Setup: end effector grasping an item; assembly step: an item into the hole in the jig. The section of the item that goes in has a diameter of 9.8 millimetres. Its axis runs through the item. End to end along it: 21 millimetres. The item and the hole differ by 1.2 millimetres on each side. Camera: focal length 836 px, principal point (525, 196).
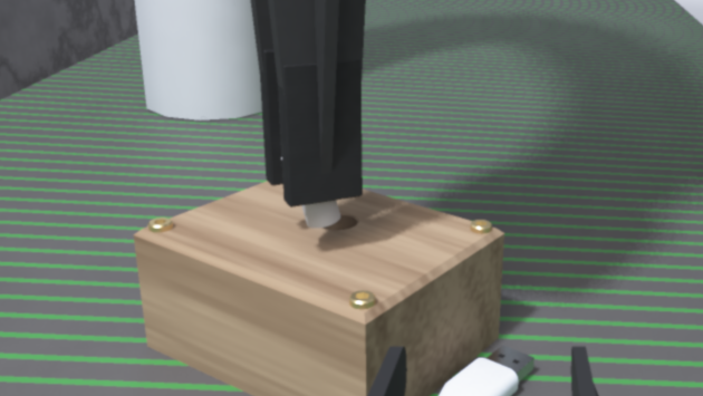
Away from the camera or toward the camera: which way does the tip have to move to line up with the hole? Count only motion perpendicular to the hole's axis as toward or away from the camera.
Away

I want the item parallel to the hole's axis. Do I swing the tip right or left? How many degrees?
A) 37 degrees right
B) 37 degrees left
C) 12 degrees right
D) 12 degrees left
D

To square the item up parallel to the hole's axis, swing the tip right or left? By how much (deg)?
12 degrees left
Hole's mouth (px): (337, 221)
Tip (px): (323, 220)
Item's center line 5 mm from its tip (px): (319, 204)
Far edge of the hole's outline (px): (337, 213)
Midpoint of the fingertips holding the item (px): (313, 188)
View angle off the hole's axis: 66 degrees
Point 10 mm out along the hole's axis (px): (337, 191)
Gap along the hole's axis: 7.9 mm
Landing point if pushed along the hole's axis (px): (324, 244)
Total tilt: 12 degrees
